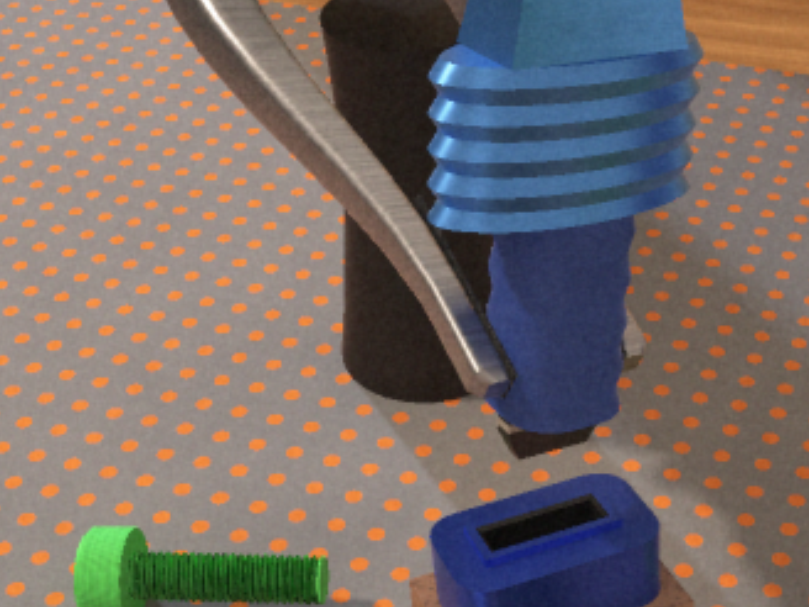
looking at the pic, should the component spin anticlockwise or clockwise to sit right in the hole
clockwise
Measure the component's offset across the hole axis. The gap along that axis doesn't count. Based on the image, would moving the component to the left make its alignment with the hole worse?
No
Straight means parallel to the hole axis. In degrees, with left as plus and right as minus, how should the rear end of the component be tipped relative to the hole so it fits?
+6.4°
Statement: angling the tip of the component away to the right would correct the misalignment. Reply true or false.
true
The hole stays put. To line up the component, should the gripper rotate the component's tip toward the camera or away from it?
Rotate the tip 3.1° away from the camera.
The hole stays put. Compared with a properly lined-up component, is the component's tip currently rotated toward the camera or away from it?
The tip is rotated 3.1° toward the camera.
